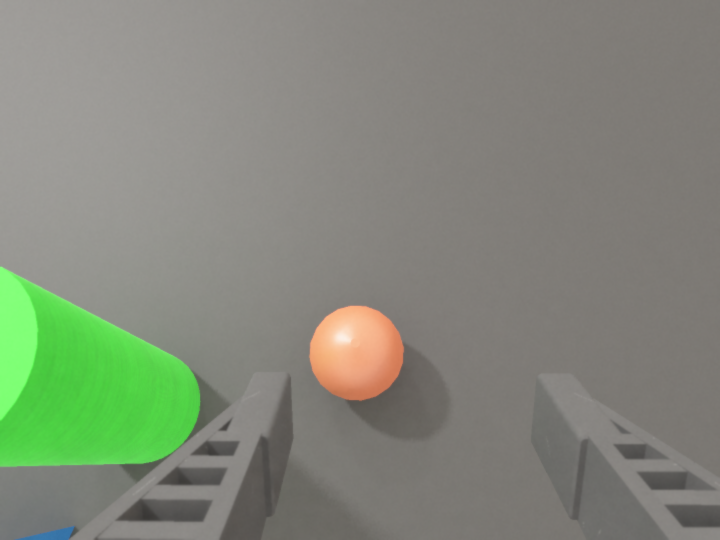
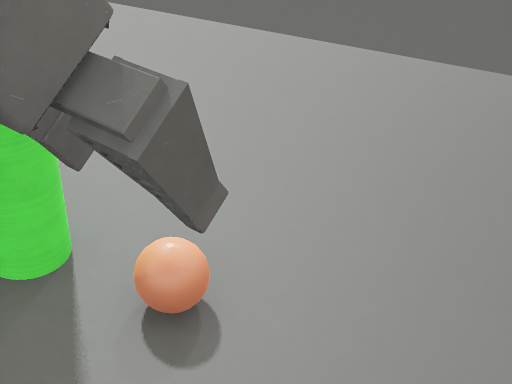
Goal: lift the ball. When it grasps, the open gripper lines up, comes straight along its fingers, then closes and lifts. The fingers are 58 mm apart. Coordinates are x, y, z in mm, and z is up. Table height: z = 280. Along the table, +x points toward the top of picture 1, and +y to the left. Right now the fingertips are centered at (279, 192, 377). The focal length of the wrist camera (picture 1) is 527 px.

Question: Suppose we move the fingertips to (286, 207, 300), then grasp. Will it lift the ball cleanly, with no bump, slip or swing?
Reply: No

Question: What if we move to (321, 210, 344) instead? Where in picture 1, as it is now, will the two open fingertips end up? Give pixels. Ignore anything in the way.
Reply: (255, 286) and (432, 287)

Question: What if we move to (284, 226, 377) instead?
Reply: (153, 389) and (388, 390)

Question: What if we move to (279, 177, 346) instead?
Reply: (355, 418) and (552, 419)
